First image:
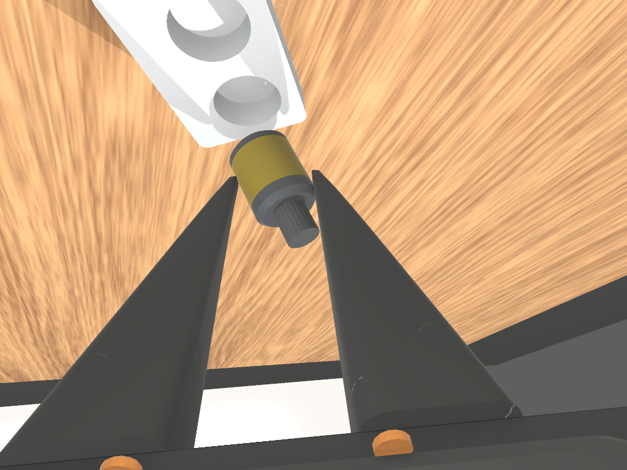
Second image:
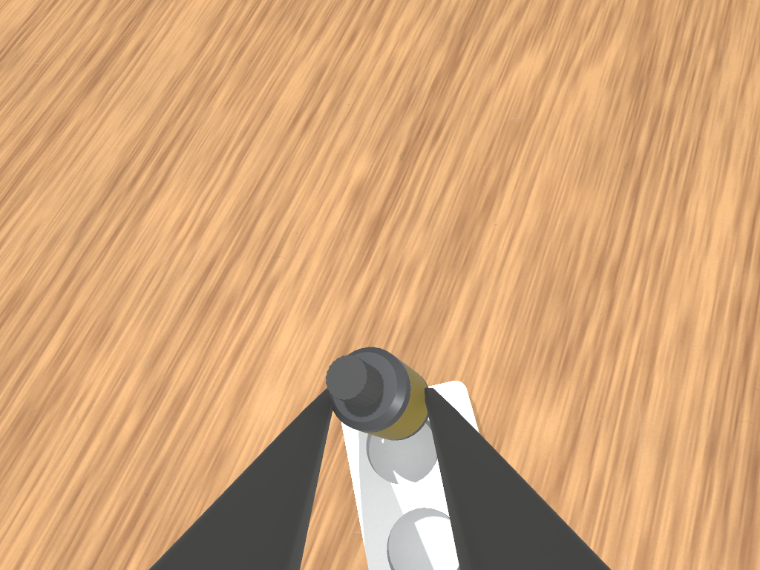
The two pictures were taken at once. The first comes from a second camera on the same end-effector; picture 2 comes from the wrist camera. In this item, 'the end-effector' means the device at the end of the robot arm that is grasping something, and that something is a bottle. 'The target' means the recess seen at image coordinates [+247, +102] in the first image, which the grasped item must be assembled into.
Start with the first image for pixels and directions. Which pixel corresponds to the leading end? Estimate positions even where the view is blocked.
(257, 149)

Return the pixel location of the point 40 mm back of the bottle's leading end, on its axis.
(302, 235)

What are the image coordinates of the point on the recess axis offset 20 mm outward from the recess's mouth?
(252, 145)

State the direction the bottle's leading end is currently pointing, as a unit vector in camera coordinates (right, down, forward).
[-0.43, -0.80, 0.42]

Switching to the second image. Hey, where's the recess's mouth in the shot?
(402, 445)

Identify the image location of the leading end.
(398, 403)

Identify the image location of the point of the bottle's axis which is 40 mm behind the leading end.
(347, 377)

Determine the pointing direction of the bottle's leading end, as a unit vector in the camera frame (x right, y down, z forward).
[0.35, 0.36, 0.86]

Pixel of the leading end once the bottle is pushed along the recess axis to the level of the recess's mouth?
(399, 409)

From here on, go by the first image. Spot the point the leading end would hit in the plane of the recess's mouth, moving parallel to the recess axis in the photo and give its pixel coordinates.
(254, 124)

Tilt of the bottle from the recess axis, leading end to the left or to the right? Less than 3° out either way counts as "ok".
Left

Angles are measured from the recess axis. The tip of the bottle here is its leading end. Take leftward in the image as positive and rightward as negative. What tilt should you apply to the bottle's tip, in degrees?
-17.3°

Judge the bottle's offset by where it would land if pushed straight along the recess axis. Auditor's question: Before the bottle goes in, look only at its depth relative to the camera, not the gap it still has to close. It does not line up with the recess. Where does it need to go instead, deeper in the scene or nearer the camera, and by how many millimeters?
Nearer the camera, 12 mm

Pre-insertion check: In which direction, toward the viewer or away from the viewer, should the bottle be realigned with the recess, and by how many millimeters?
Toward the viewer, 12 mm
